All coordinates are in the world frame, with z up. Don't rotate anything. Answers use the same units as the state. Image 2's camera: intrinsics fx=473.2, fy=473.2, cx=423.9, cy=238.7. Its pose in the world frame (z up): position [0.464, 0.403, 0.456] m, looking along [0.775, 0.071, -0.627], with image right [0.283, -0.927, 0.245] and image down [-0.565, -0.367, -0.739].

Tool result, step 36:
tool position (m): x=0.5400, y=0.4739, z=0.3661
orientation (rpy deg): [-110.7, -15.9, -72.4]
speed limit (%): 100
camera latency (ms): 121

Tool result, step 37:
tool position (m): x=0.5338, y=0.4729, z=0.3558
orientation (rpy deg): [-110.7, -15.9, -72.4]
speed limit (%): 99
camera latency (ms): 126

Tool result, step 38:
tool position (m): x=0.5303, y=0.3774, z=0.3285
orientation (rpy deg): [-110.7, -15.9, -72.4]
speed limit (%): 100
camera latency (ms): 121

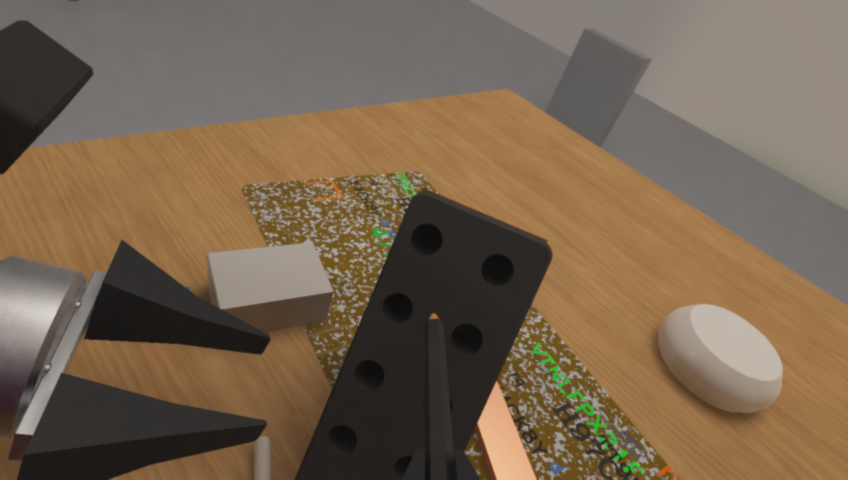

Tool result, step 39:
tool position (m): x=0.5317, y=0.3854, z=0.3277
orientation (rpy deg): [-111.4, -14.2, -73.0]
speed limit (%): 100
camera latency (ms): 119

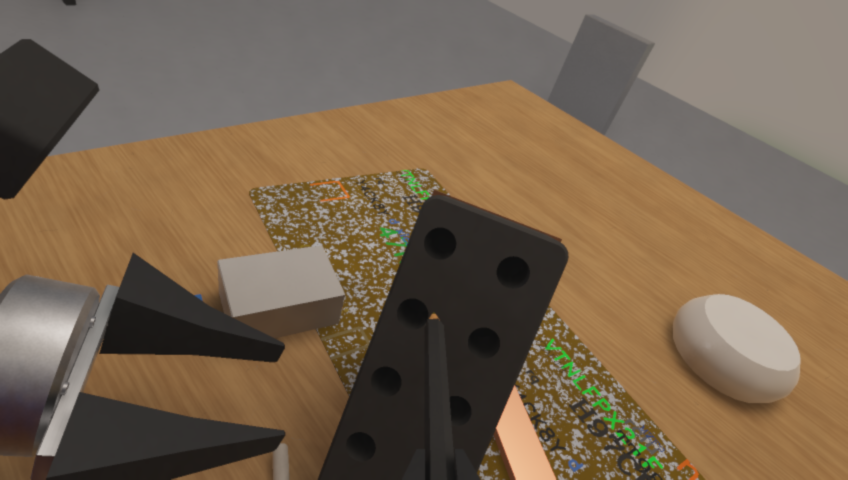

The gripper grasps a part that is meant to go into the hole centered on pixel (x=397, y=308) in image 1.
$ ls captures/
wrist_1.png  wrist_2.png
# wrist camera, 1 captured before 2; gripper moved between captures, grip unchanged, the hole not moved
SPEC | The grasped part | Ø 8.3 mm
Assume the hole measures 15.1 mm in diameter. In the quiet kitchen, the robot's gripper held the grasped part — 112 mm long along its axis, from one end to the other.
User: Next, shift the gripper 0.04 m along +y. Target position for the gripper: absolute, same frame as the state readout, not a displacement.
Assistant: x=0.5317, y=0.4254, z=0.3277
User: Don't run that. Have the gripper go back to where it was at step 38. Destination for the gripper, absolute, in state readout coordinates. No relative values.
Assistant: x=0.5303, y=0.3774, z=0.3285
